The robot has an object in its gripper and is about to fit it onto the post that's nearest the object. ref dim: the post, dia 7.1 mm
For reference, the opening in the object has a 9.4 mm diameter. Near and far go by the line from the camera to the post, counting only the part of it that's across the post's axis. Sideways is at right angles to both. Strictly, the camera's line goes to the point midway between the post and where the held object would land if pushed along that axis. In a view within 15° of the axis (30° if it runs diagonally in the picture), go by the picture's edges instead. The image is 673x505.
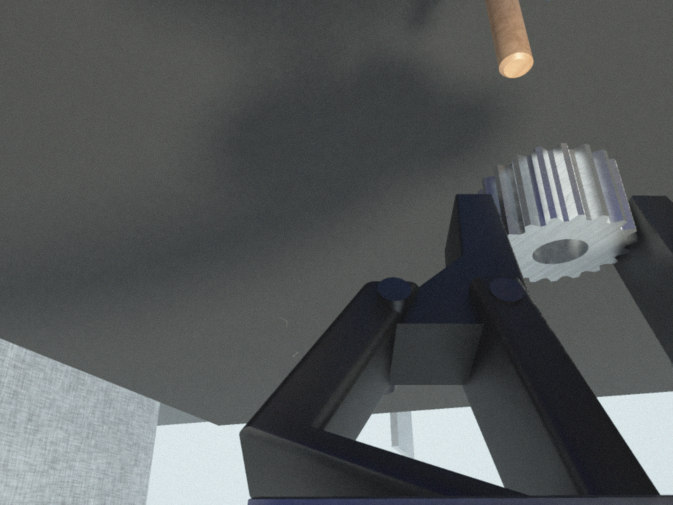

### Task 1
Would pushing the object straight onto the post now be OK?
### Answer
Yes. It's lined up and straight, so push it straight on.
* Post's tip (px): (516, 68)
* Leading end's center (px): (545, 185)
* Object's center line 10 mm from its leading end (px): (555, 231)
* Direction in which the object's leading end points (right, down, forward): [-0.01, -0.88, 0.47]
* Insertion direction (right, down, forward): [-0.01, -0.88, 0.47]
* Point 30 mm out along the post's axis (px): (542, 184)
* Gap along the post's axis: 30 mm
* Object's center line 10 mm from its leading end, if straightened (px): (555, 231)
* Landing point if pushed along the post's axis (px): (519, 69)
